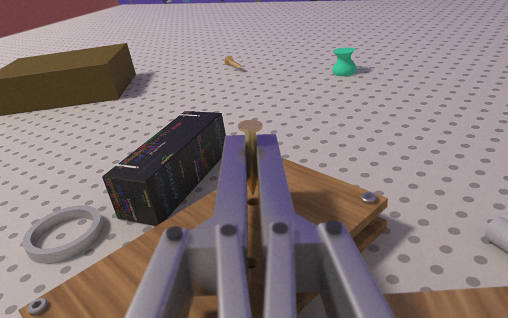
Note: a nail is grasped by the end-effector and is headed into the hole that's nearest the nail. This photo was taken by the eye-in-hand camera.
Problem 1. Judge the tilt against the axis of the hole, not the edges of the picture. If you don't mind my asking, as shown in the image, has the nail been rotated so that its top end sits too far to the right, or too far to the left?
Its top end sits 5.9° too far to the right.
